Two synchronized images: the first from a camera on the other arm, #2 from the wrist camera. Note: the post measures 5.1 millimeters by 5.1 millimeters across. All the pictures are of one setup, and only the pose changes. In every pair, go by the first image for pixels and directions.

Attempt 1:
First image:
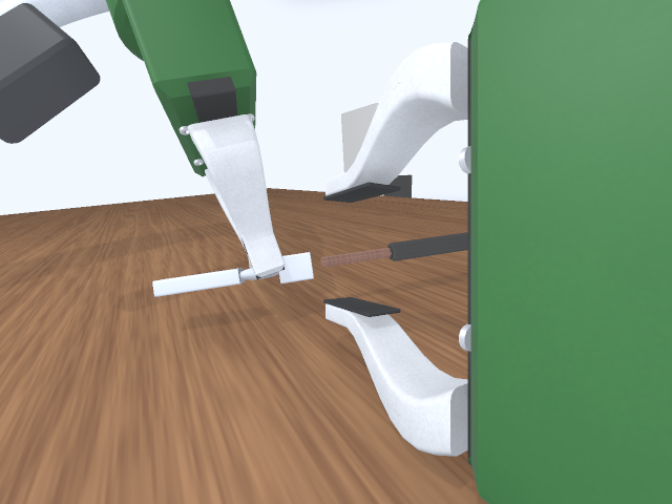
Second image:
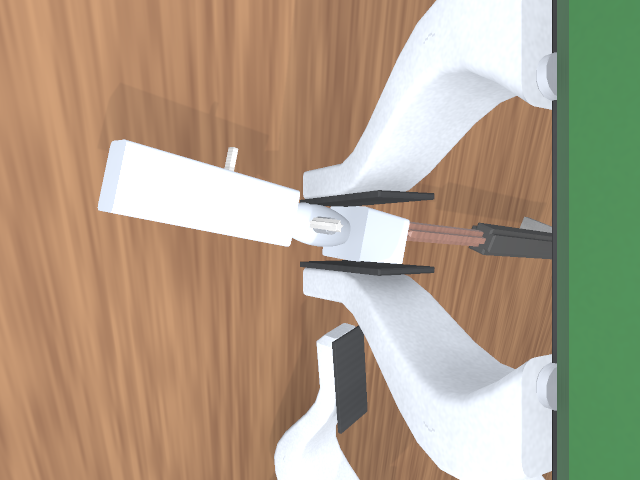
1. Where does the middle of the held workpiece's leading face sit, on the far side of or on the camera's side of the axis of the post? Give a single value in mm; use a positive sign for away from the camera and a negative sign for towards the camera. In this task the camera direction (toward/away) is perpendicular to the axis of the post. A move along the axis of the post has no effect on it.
-4
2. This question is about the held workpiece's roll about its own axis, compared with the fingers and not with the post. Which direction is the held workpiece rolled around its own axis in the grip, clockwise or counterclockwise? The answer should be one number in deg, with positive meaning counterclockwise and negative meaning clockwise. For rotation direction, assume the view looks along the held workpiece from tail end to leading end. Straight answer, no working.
-6
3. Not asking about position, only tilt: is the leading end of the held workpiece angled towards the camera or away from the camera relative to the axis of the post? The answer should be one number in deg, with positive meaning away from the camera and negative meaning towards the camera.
-6
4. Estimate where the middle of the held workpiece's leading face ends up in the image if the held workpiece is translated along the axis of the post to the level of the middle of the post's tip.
[322, 263]
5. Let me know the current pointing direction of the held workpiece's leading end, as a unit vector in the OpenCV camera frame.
[0.98, -0.14, 0.13]
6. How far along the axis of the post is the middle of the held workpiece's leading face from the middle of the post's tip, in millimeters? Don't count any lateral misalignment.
6 mm

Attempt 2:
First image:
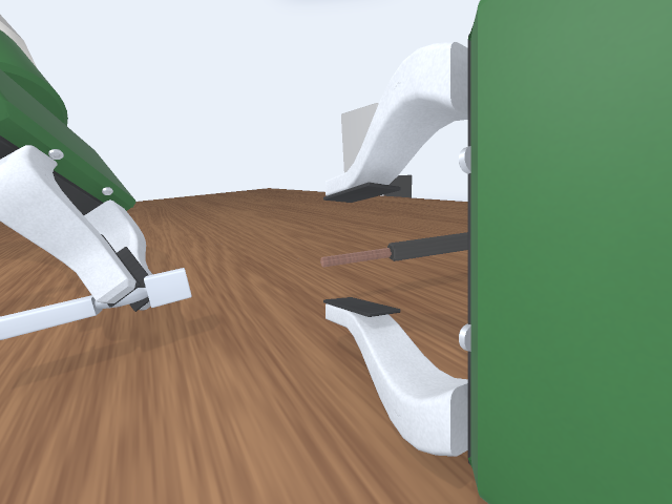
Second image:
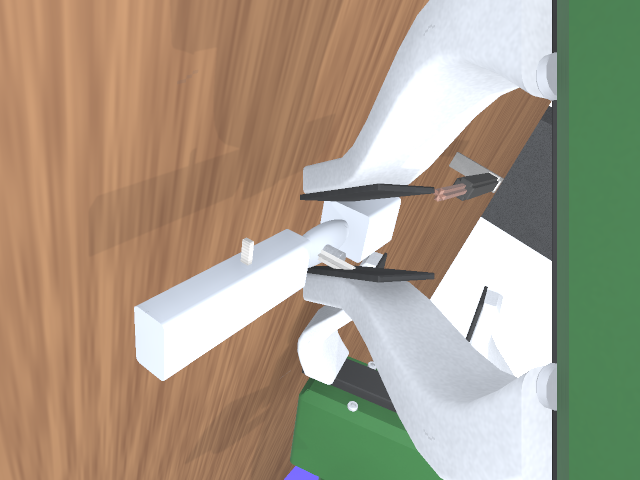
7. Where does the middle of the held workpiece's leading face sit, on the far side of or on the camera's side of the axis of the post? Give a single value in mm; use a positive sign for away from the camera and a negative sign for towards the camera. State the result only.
0
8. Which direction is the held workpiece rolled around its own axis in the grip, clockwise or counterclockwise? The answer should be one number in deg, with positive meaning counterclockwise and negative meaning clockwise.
-25
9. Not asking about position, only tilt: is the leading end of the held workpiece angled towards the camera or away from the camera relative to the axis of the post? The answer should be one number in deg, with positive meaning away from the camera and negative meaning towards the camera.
14
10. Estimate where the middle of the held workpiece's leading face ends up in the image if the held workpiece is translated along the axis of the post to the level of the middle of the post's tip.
[321, 262]
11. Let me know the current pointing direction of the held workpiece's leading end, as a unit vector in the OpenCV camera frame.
[0.86, -0.22, 0.46]
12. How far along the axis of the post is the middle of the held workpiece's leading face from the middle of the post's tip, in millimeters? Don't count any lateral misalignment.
66 mm

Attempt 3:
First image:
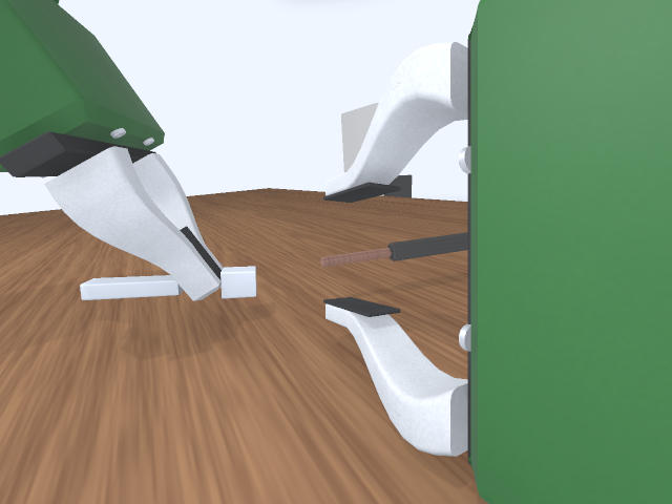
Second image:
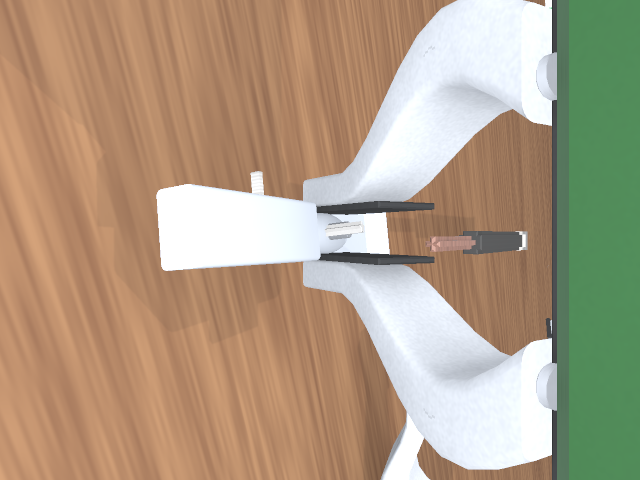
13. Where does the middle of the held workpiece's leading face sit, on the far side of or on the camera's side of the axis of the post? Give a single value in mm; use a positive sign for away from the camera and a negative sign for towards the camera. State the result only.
5
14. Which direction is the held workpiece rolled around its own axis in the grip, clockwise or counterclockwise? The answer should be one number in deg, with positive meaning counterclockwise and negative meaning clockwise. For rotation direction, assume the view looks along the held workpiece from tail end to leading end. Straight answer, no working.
6
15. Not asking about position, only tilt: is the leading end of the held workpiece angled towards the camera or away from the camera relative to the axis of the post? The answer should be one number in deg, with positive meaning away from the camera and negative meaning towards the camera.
1
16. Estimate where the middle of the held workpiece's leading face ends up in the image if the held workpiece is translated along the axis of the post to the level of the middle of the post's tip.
[320, 271]
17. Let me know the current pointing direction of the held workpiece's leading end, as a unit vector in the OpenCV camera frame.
[0.97, -0.02, 0.25]
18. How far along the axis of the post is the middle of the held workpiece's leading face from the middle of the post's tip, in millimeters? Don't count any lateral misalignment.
35 mm

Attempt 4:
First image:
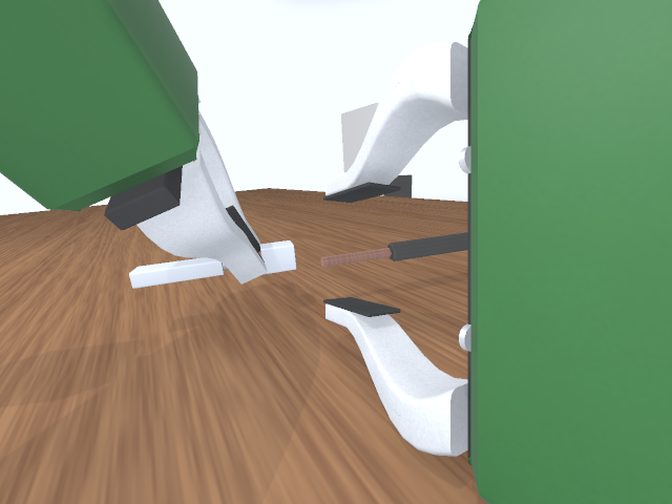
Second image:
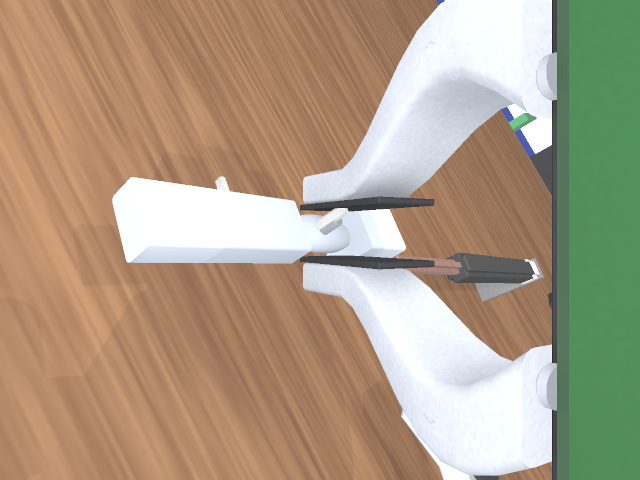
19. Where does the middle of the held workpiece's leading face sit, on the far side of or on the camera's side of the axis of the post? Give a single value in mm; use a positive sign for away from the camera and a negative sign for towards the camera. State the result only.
3
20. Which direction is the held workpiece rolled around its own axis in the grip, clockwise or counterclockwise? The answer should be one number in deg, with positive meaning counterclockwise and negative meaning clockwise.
28
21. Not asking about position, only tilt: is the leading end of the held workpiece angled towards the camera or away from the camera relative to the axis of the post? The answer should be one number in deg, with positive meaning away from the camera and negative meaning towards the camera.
2
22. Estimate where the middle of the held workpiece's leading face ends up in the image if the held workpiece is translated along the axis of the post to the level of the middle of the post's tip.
[318, 251]
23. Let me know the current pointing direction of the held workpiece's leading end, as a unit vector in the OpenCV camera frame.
[0.95, -0.14, 0.26]
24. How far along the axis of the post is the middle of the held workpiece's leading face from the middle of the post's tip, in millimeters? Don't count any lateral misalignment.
14 mm

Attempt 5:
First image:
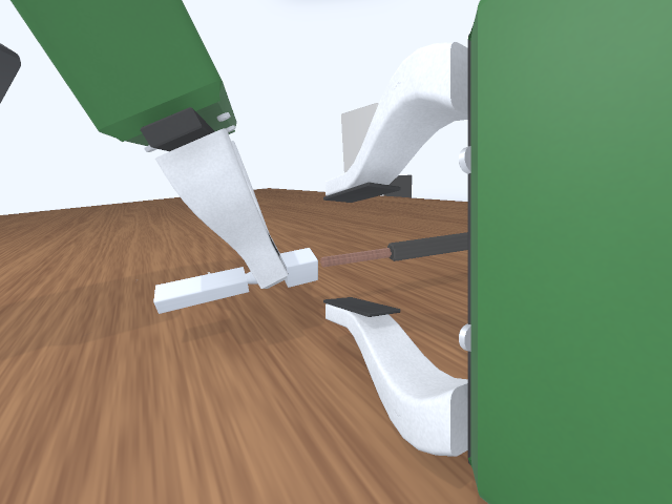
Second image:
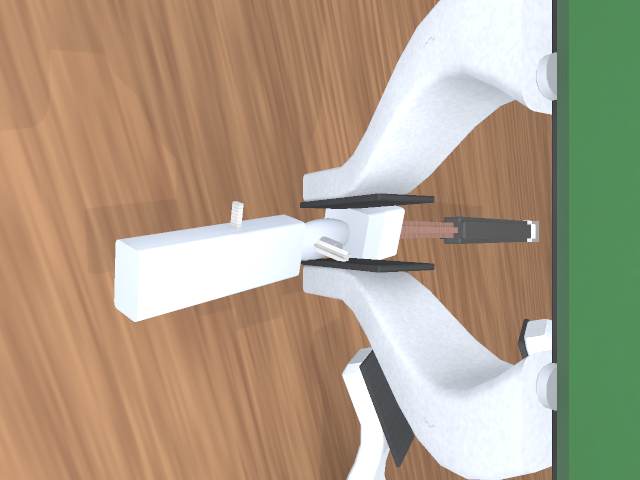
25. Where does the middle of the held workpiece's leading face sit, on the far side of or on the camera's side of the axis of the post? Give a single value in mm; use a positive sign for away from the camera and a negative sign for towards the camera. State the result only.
1
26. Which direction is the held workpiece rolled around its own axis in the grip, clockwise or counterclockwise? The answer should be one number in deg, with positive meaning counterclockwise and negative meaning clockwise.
-18
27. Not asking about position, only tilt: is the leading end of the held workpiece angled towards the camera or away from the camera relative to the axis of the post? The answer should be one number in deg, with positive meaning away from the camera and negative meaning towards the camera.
7
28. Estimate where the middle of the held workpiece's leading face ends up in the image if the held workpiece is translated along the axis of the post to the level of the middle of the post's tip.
[320, 262]
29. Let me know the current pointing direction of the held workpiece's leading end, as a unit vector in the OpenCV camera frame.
[0.92, -0.20, 0.35]
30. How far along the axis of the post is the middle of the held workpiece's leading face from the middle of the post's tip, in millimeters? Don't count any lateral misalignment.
4 mm
